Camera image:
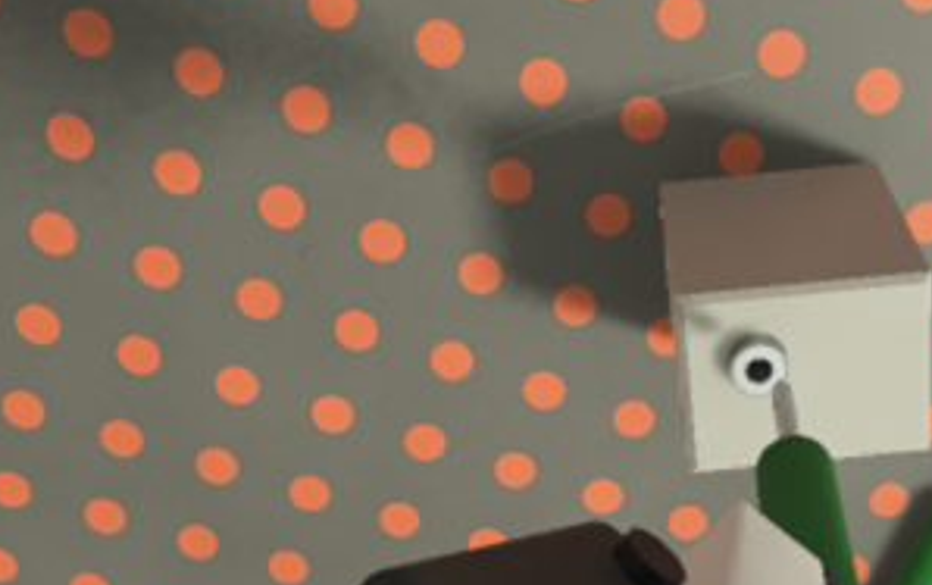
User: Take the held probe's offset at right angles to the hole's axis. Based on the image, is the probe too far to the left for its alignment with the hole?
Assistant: No
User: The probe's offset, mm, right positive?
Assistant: 2.2 mm
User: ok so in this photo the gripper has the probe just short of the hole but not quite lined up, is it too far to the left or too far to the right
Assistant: too far to the right
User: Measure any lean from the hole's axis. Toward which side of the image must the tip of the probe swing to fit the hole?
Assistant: Left
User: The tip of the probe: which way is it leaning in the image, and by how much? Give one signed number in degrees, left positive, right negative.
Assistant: -2°
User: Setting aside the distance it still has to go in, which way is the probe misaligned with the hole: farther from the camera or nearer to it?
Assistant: Nearer
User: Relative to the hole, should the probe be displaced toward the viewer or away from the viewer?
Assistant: Away from the viewer
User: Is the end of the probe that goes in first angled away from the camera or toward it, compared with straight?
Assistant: away
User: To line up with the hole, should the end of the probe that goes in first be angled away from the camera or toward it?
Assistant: toward
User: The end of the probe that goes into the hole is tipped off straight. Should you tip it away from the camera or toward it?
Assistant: toward
